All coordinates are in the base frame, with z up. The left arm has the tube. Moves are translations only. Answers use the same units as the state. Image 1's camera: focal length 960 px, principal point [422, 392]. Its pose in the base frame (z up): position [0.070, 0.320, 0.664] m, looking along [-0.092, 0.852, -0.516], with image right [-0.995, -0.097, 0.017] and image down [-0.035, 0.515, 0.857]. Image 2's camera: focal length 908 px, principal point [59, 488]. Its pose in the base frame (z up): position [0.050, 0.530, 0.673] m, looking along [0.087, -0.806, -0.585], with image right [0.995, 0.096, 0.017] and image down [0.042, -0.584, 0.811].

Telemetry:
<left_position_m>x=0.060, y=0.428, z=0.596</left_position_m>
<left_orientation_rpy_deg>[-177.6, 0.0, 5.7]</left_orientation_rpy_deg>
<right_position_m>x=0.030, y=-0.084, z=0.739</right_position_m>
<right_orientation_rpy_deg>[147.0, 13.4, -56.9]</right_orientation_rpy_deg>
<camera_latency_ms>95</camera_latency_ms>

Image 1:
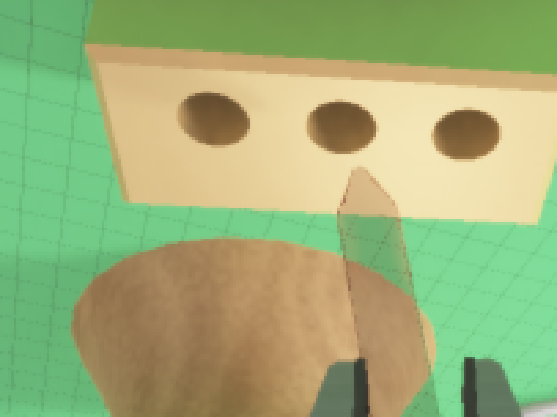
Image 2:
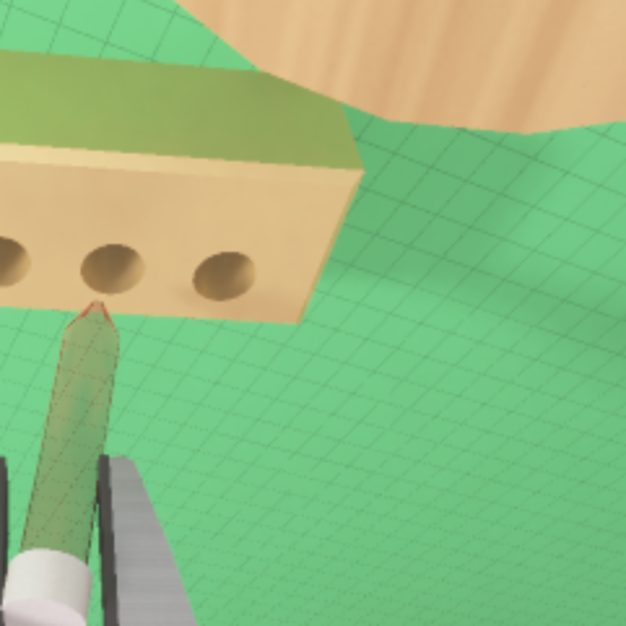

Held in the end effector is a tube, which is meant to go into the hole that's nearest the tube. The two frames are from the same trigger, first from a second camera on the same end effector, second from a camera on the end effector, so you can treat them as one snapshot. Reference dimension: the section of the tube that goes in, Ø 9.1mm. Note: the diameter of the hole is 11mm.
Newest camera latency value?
95 ms
